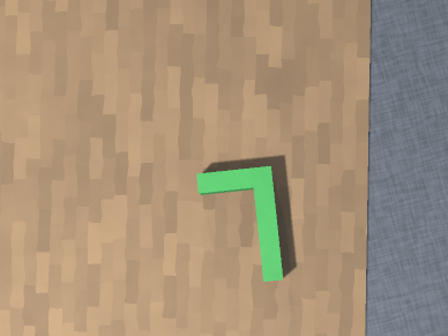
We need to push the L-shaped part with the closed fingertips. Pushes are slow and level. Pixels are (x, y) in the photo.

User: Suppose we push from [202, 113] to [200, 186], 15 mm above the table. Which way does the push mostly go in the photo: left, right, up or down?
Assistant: down

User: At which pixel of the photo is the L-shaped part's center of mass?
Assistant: [253, 210]

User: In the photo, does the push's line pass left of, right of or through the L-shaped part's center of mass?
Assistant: Left of it

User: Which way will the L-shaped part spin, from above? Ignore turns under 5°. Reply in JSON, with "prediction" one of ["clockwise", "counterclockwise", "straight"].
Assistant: {"prediction": "counterclockwise"}
